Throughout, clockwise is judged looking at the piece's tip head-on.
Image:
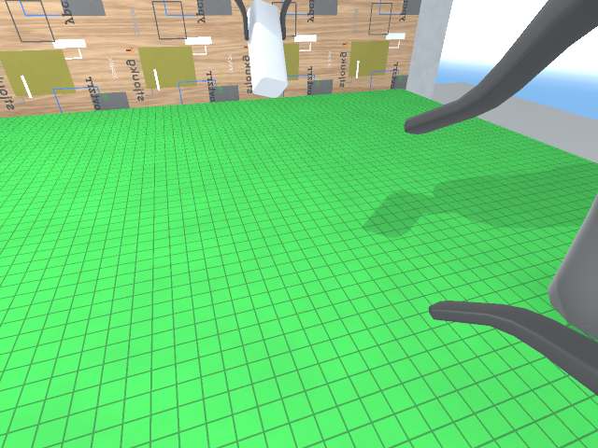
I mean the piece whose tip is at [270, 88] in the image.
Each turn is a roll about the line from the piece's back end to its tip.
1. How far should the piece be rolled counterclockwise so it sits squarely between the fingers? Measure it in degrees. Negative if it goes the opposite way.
22
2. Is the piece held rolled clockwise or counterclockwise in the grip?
Clockwise
